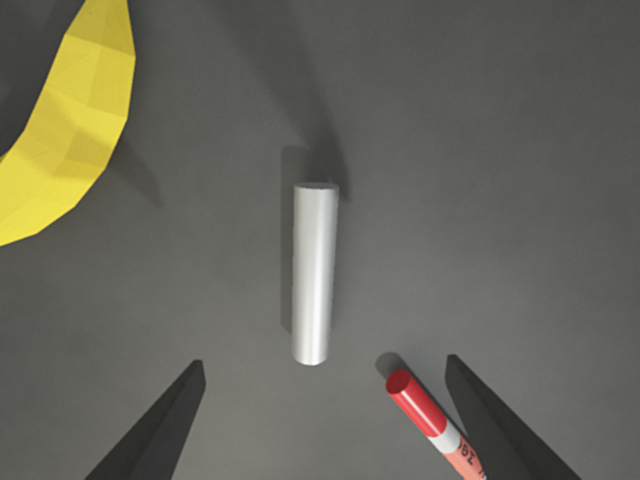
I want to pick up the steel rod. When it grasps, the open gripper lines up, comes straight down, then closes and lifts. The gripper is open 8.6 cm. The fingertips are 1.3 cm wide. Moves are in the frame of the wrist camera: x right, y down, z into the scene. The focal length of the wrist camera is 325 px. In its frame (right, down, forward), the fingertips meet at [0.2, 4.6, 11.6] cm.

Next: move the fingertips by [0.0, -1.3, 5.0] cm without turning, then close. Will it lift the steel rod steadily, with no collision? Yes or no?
Yes

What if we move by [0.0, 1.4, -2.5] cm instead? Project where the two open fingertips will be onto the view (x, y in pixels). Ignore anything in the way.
[172, 460] and [480, 454]
